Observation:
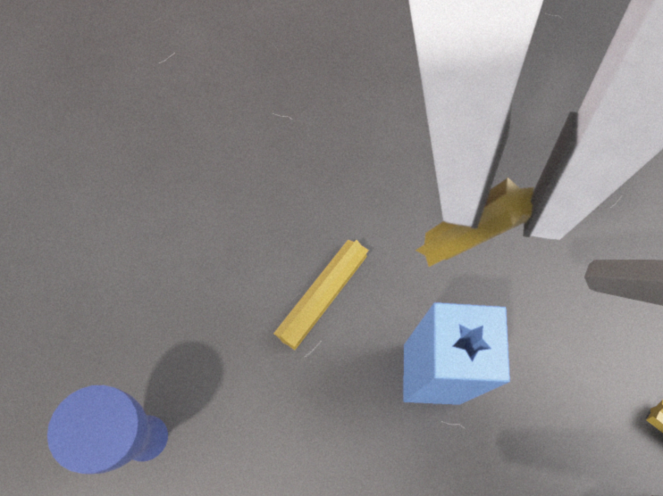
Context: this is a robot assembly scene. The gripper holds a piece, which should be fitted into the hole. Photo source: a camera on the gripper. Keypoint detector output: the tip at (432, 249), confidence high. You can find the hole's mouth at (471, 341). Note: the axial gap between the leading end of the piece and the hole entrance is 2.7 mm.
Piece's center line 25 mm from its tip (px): (467, 230)
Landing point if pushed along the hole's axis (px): (430, 253)
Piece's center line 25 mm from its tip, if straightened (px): (451, 213)
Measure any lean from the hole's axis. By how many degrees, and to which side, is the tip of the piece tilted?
9° to the left
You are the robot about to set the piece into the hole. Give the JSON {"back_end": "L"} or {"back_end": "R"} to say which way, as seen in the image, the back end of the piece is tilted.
{"back_end": "R"}
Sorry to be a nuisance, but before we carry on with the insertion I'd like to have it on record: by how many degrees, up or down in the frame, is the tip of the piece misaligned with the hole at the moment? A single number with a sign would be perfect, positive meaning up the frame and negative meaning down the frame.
+10°
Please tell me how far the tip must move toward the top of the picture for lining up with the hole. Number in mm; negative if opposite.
-28.4
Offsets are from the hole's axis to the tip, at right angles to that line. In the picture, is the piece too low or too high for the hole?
It's too high in the picture.
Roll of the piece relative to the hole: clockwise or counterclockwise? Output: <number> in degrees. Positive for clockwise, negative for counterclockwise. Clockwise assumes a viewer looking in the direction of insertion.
10
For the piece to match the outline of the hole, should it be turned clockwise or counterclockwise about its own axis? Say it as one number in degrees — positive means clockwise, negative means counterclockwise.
-10
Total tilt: 14 degrees
